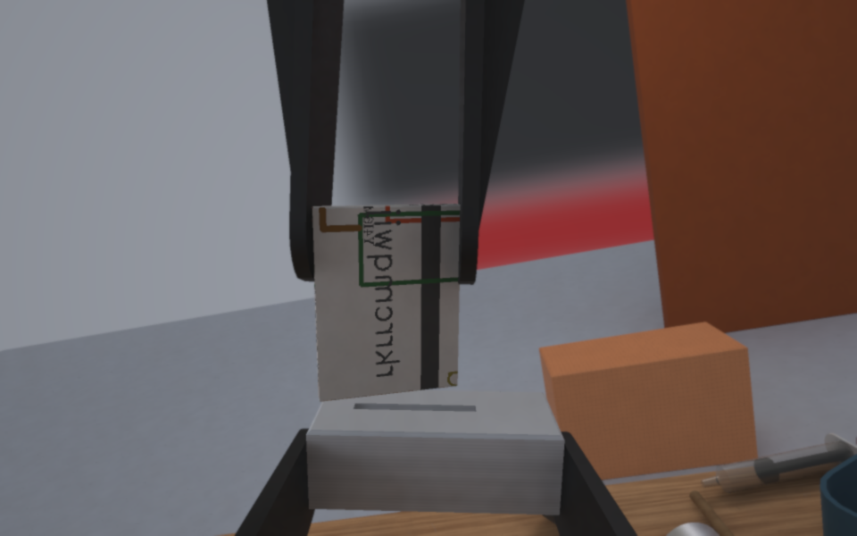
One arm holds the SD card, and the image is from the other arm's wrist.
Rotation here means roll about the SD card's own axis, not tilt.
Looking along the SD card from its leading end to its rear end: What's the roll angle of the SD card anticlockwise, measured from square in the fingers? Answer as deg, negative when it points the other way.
-17.3

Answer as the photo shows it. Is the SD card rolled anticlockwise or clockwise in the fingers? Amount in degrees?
Anticlockwise, 17.3°
